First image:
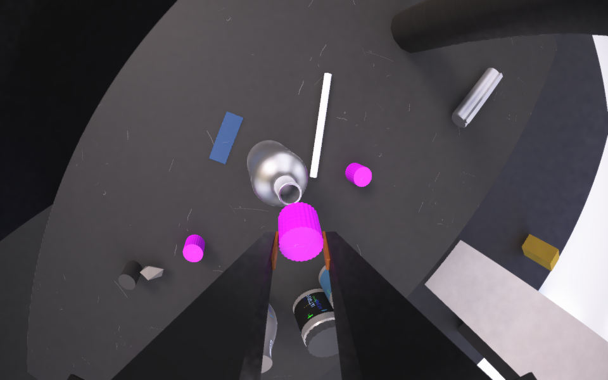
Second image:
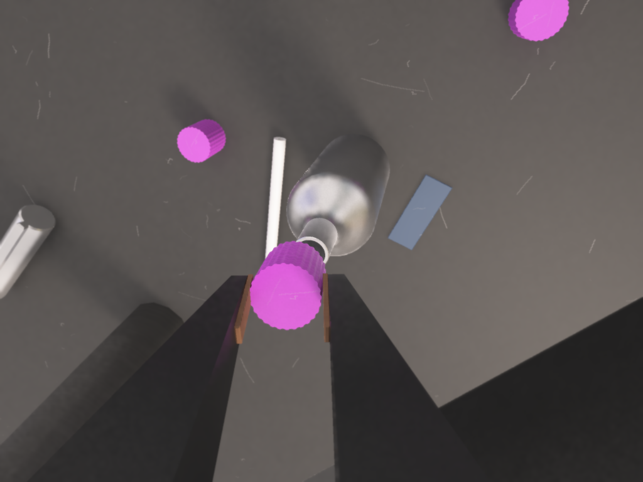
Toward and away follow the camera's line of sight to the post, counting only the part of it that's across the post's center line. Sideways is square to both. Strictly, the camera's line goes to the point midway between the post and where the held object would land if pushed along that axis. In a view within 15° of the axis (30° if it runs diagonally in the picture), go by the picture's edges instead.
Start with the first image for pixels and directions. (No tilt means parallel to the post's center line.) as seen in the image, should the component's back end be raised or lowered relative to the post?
it should be raised.
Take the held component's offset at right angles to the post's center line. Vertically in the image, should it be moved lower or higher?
Higher
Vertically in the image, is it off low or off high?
Low
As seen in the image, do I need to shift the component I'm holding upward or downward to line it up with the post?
upward
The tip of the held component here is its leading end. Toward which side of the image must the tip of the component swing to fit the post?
Left
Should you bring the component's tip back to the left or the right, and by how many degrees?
The left, 9°
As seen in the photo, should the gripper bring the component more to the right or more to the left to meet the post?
It should bring it more to the right.
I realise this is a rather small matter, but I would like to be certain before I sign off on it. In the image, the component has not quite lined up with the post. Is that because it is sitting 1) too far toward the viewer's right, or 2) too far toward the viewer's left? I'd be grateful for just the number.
2
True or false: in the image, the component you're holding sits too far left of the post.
True
